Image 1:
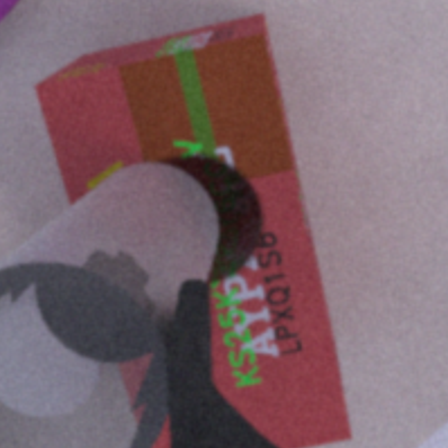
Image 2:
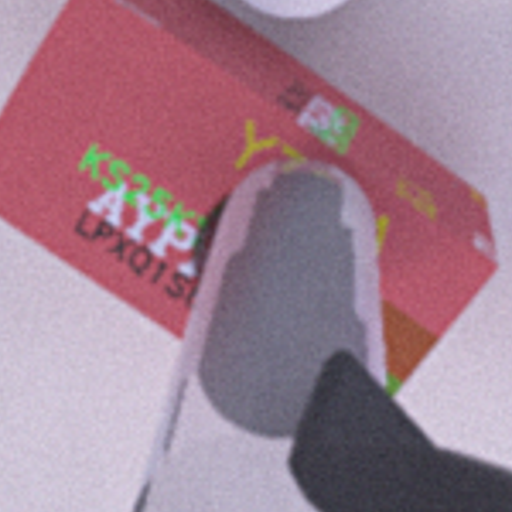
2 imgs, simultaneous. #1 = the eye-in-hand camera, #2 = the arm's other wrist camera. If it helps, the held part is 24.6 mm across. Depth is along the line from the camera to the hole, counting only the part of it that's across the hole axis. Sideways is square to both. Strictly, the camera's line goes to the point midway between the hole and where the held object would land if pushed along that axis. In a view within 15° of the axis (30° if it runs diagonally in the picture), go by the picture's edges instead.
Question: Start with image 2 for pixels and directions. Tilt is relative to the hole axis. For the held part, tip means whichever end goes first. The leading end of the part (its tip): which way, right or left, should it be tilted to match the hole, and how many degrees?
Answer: Right, 6°

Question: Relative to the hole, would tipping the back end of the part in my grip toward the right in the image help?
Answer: No

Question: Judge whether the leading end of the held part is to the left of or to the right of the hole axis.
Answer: Right

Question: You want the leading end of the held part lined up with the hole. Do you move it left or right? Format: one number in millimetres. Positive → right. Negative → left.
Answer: -2
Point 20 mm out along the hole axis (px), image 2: (247, 302)
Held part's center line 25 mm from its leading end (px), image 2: (290, 290)
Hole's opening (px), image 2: (267, 262)

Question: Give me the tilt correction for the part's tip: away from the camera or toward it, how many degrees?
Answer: Away from the camera, 2°

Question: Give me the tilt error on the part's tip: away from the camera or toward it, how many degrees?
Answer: Toward the camera, 2°
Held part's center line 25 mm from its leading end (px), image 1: (133, 256)
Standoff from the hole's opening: 1 mm
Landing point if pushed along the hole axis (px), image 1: (153, 226)
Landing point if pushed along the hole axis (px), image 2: (299, 228)
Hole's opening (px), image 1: (194, 222)

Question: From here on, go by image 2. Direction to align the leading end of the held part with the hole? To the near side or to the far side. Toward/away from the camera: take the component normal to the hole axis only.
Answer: Far side

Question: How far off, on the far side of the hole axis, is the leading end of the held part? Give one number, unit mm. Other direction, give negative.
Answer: -7
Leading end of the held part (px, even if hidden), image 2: (298, 230)
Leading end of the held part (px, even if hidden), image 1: (152, 228)
